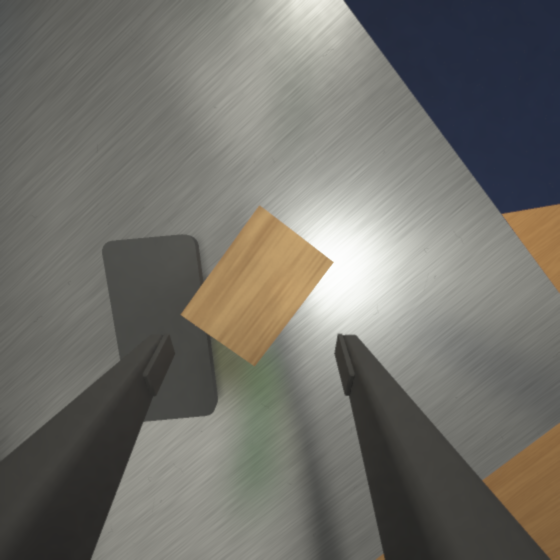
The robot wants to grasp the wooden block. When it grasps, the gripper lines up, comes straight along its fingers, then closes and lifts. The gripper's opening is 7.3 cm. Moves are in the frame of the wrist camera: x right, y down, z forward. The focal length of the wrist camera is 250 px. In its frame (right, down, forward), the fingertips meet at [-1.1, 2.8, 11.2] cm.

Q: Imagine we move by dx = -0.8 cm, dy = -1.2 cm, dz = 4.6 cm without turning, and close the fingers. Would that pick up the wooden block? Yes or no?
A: Yes

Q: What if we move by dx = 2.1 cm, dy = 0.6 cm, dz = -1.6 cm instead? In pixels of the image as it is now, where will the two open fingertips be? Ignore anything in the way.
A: [210, 369] and [399, 368]

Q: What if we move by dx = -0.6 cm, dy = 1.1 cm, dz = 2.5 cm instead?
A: [180, 351] and [313, 351]

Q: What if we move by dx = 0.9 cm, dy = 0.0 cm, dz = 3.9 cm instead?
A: [215, 327] and [336, 327]

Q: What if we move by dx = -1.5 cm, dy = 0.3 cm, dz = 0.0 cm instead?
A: [139, 350] and [302, 350]

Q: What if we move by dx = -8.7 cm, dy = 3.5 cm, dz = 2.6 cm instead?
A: [34, 395] and [168, 394]

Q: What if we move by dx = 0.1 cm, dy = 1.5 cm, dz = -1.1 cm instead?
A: [162, 387] and [342, 387]

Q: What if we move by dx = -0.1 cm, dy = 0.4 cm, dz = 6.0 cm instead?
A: [208, 327] and [314, 327]

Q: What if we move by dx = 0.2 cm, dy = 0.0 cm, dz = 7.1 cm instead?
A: [217, 318] and [317, 318]
